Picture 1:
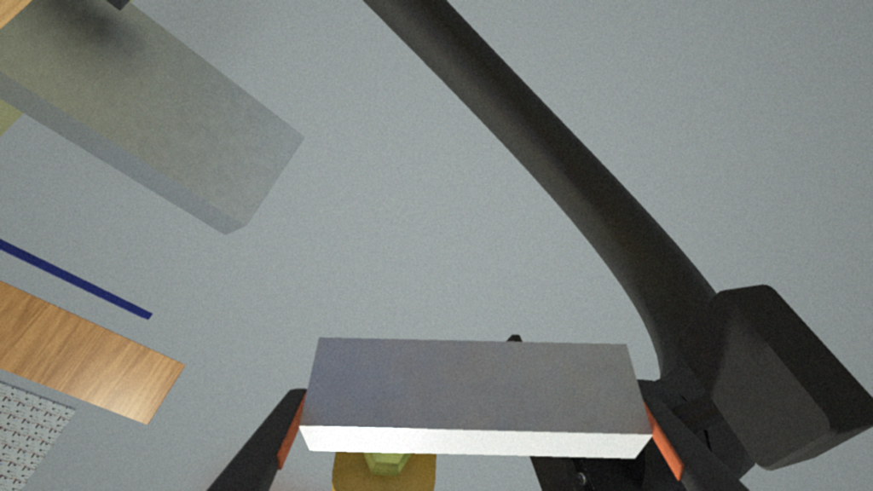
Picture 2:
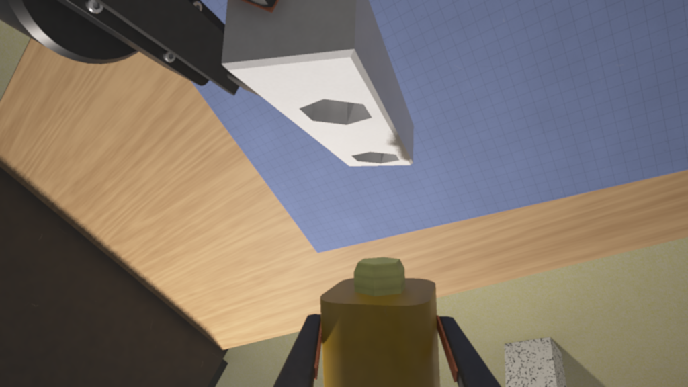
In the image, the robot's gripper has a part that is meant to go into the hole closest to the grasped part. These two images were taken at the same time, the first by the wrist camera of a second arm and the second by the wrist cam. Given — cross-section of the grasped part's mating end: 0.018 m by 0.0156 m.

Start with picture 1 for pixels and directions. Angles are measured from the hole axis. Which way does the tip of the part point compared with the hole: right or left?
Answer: Right
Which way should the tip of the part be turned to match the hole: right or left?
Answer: Left
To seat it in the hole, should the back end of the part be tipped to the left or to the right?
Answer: right
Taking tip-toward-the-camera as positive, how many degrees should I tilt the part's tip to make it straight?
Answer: -5 degrees
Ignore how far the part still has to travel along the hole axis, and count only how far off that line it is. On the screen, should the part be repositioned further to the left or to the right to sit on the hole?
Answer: It should be repositioned further to the left.
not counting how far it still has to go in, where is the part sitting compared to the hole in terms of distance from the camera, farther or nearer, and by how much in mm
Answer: farther, 1.9 mm
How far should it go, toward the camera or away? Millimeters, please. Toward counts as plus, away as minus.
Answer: +1.9 mm
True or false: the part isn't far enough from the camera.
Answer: False
